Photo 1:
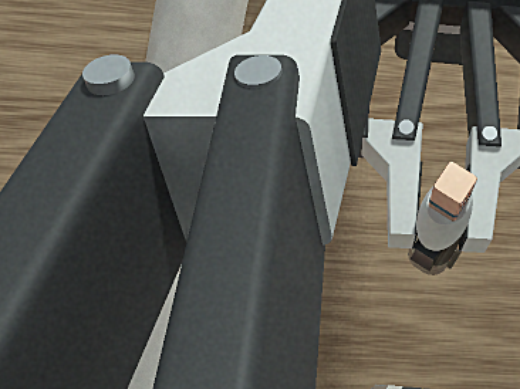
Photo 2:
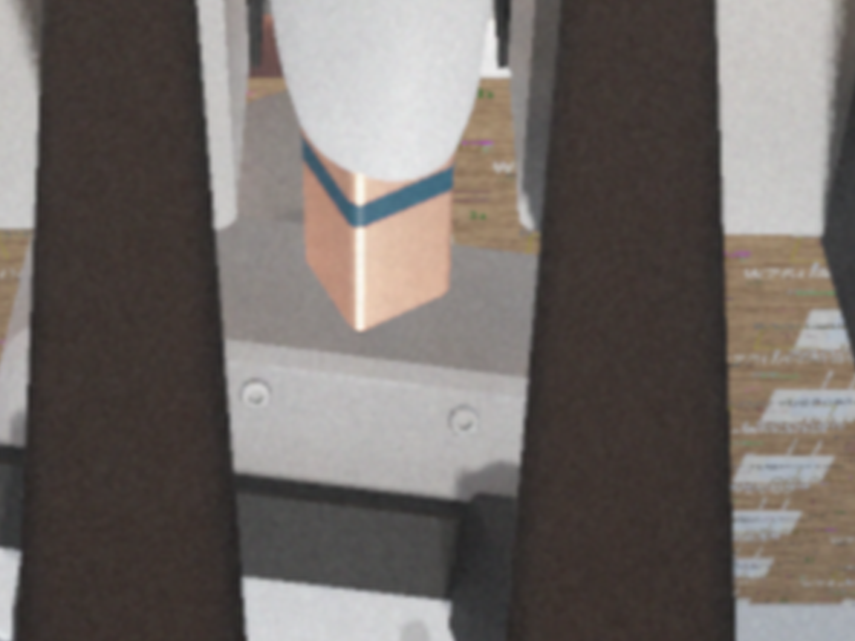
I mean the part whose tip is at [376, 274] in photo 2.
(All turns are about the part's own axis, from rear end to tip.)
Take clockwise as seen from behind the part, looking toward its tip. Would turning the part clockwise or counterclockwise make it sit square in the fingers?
clockwise
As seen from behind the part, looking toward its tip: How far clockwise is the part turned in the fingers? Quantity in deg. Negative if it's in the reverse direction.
-29.3
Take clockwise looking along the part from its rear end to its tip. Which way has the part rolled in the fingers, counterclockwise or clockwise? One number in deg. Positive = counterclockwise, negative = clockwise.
29.3
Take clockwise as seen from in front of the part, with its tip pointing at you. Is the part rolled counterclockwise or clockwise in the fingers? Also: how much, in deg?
clockwise, 29.3 degrees
